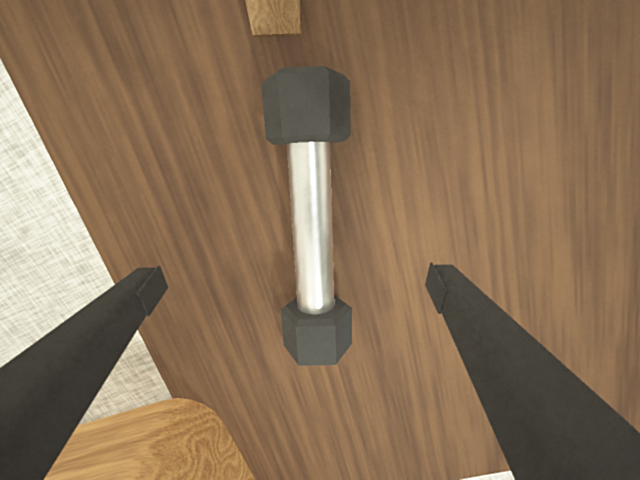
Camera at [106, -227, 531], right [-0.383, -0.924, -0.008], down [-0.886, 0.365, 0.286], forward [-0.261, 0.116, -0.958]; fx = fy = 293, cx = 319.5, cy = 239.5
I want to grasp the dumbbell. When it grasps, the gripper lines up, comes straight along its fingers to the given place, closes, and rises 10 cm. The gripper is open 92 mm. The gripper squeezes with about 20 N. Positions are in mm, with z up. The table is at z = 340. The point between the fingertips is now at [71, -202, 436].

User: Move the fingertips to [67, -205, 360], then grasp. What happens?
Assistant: It's held firmly, and lifts cleanly.
